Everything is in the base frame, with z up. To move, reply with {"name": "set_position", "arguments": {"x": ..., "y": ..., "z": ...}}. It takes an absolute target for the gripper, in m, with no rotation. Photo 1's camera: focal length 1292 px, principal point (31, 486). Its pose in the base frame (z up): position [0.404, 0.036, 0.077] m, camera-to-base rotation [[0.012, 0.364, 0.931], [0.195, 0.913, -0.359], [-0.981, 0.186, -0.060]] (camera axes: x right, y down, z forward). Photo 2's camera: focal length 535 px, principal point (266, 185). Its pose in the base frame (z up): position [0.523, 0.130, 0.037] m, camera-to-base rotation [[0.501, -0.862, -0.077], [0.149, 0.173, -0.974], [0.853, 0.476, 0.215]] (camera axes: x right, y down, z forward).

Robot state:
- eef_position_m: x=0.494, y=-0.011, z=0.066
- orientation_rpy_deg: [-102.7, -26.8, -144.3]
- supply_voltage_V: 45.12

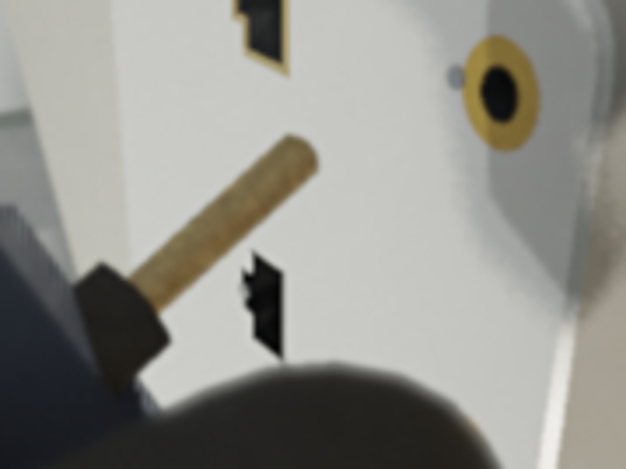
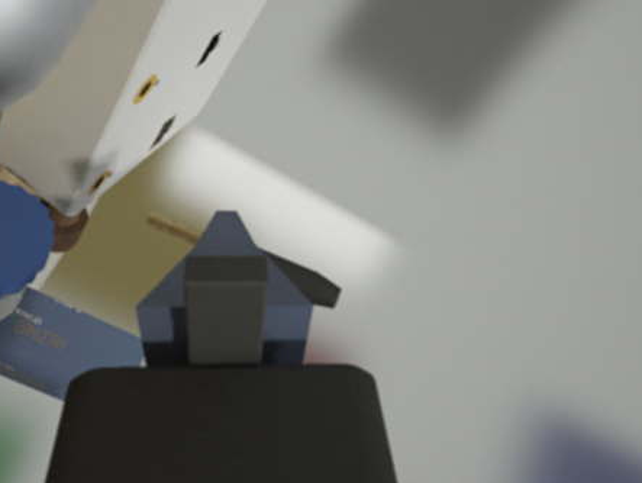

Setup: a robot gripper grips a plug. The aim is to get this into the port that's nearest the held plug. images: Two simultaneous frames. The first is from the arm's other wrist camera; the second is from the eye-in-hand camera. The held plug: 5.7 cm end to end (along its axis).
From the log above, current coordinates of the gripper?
x=0.494, y=-0.011, z=0.066

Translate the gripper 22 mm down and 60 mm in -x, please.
{"name": "set_position", "arguments": {"x": 0.434, "y": -0.011, "z": 0.044}}
